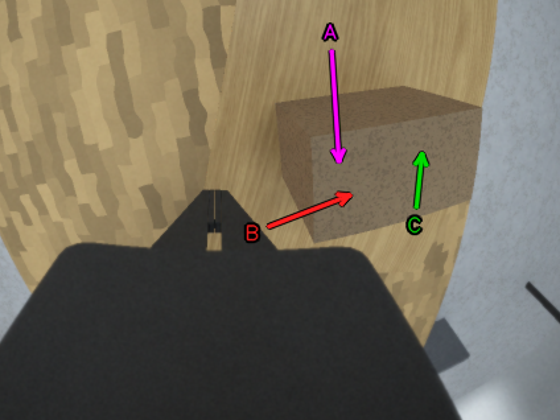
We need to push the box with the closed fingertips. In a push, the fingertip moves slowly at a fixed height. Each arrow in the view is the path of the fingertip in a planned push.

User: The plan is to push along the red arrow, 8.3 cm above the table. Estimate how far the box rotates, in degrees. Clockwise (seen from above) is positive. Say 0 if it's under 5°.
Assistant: 0
